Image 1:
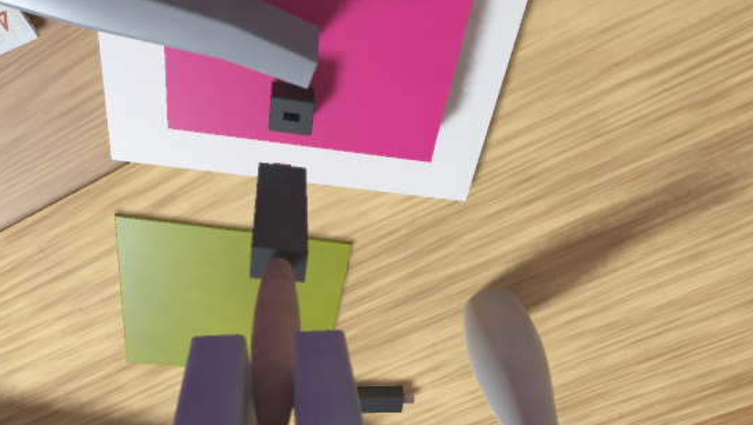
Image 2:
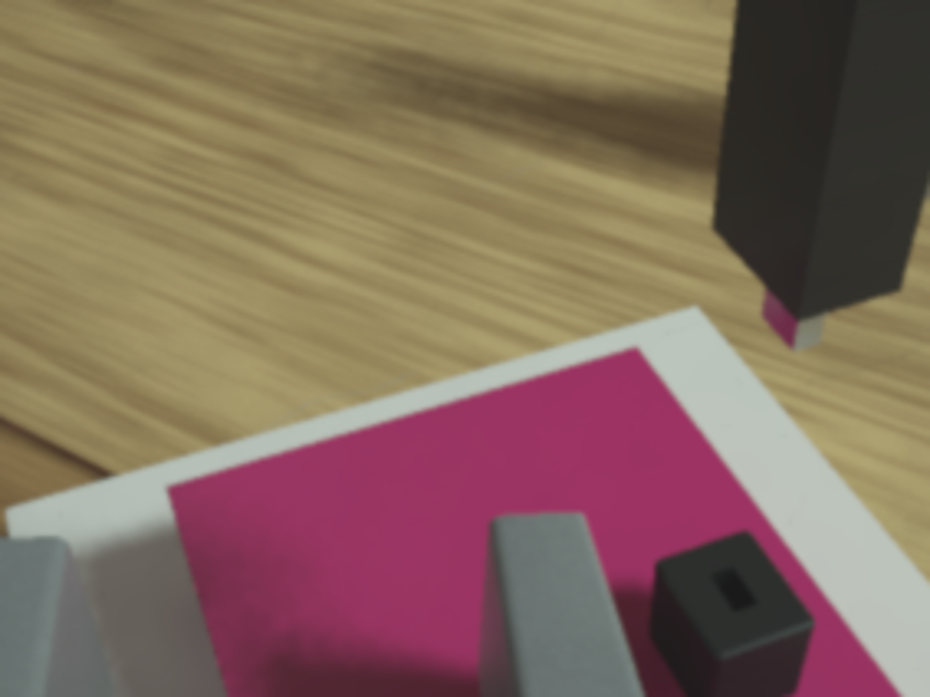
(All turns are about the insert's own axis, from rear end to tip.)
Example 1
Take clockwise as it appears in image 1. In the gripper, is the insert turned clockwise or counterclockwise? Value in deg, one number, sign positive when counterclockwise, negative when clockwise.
-8
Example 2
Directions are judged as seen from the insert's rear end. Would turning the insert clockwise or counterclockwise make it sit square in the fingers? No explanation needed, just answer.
counterclockwise
